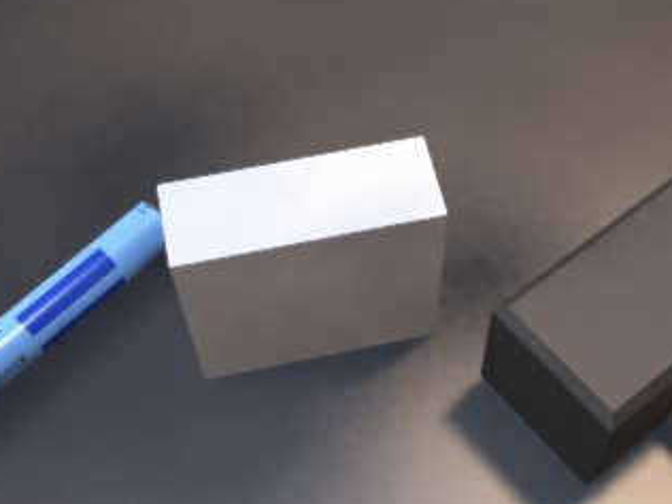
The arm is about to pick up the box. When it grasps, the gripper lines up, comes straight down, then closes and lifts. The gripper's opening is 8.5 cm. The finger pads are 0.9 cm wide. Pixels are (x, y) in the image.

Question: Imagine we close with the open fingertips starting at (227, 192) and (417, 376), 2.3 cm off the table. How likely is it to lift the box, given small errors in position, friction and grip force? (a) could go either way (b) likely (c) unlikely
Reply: b
